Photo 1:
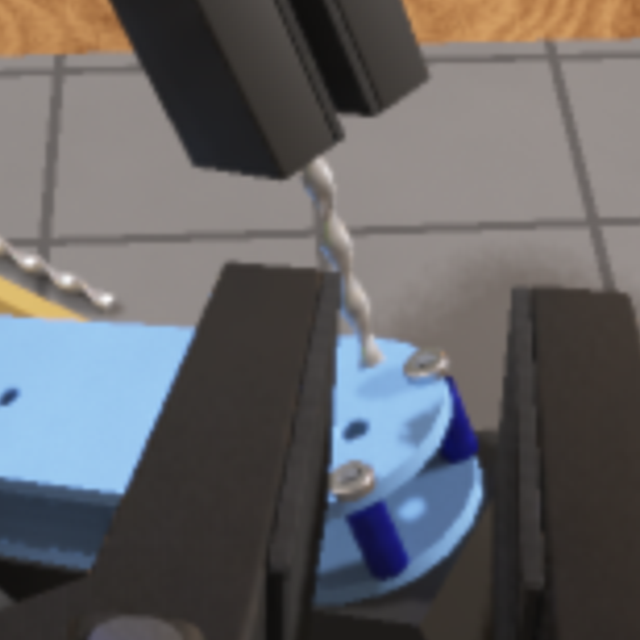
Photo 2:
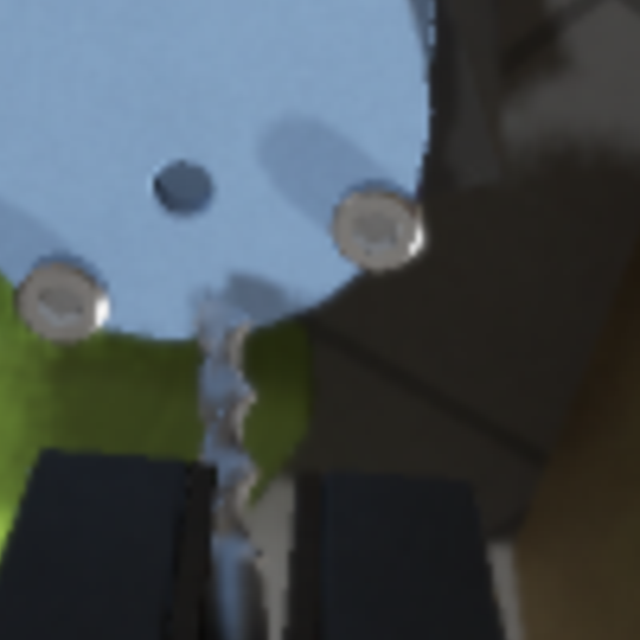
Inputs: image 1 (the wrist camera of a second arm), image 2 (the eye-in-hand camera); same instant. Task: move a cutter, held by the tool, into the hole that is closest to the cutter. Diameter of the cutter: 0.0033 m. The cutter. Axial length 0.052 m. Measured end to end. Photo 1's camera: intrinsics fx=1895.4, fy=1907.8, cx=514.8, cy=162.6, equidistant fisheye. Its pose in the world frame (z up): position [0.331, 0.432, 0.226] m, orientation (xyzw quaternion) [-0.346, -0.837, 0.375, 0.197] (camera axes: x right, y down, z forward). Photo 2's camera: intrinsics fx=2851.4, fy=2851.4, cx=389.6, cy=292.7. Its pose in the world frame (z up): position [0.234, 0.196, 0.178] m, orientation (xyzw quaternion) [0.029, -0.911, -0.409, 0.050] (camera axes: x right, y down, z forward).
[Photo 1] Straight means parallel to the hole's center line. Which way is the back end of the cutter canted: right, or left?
It's canted right.
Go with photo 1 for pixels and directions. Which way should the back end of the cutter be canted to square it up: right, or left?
It should be canted left.
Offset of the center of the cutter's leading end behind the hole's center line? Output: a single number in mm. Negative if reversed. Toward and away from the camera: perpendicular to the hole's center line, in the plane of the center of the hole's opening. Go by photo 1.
-1.6
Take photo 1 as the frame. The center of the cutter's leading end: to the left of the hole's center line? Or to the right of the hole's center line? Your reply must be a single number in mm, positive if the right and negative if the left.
4.9
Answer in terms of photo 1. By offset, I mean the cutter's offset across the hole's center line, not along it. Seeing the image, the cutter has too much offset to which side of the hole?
The right
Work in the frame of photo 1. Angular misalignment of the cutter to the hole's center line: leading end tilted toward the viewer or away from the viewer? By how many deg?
Toward, 3°
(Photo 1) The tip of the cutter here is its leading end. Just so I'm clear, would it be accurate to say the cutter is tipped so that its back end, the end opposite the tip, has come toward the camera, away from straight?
No
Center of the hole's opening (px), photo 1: [353, 429]
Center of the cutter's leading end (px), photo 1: [371, 364]
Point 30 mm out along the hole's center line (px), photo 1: [267, 225]
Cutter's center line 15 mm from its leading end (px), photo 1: [338, 253]
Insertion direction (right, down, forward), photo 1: [0.27, 0.82, 0.50]
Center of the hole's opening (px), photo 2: [182, 190]
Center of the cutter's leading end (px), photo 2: [224, 314]
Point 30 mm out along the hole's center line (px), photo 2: [126, 438]
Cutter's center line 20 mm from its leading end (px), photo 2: [230, 493]
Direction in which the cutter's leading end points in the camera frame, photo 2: [-0.07, -0.47, 0.88]
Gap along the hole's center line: 8.7 mm
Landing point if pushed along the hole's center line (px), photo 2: [235, 248]
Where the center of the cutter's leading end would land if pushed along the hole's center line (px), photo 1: [394, 420]
